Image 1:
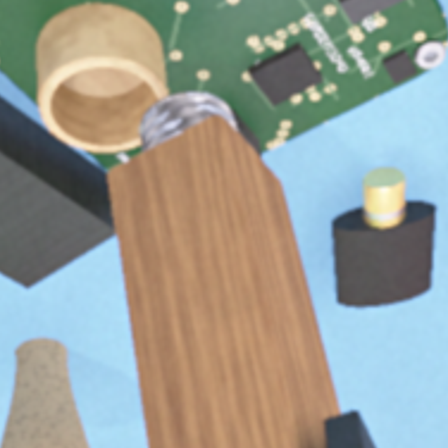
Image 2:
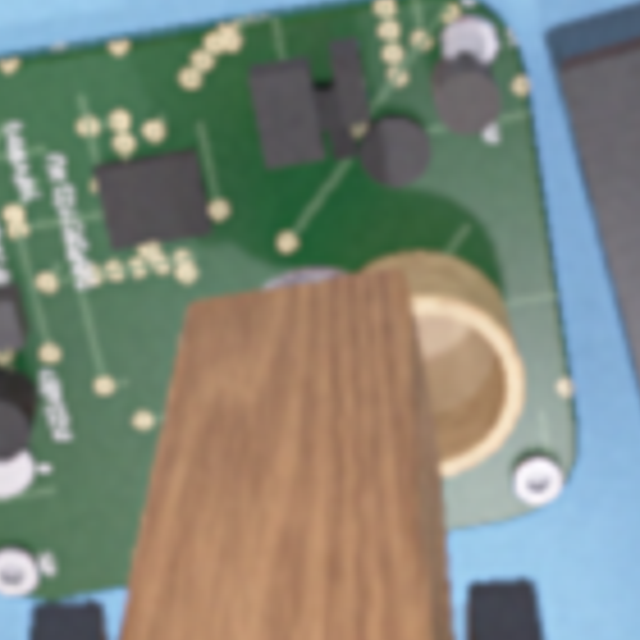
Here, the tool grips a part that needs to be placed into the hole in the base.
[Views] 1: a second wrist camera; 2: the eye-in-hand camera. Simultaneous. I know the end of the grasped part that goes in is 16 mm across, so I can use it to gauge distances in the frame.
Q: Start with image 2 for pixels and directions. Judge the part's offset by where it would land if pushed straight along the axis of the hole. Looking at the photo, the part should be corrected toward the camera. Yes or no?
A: No

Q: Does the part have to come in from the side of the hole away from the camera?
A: No

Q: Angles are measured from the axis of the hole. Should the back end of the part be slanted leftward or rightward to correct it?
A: It should be slanted rightward.

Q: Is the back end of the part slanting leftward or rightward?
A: It slants leftward.

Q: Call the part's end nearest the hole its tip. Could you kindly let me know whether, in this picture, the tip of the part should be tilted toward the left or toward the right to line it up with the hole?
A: The tip should be tilted toward the left.

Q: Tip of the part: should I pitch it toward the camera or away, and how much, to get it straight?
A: Toward, 1.8°

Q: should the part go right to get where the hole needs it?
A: yes
